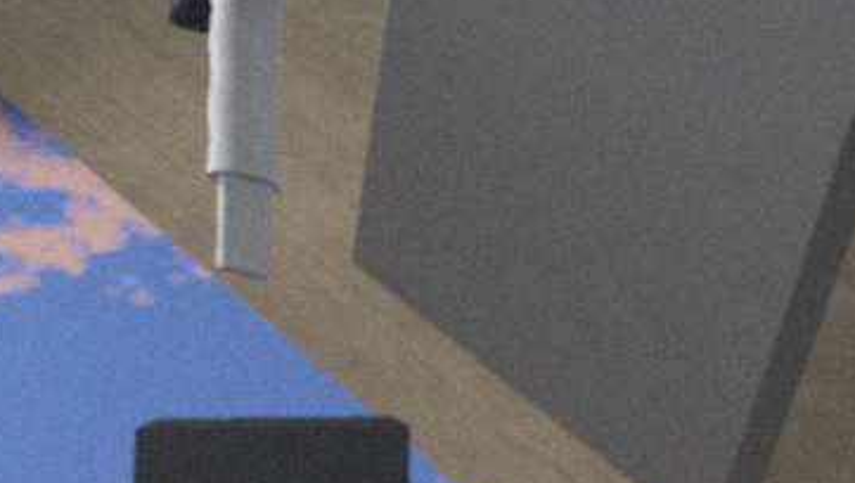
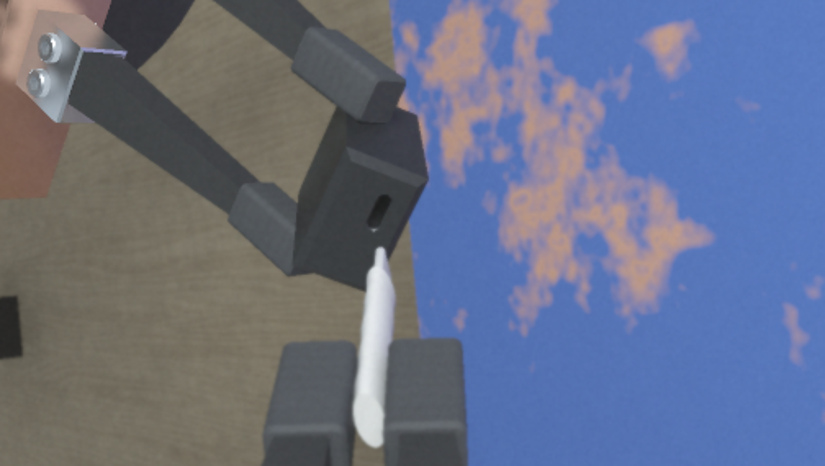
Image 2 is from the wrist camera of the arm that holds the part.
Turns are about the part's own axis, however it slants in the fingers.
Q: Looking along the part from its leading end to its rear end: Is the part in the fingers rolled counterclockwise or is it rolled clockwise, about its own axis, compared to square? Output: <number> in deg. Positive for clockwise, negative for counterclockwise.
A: +9
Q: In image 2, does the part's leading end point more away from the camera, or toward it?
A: away
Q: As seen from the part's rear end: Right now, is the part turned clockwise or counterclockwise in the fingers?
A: counterclockwise
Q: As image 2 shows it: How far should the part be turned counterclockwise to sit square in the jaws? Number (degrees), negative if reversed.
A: -9
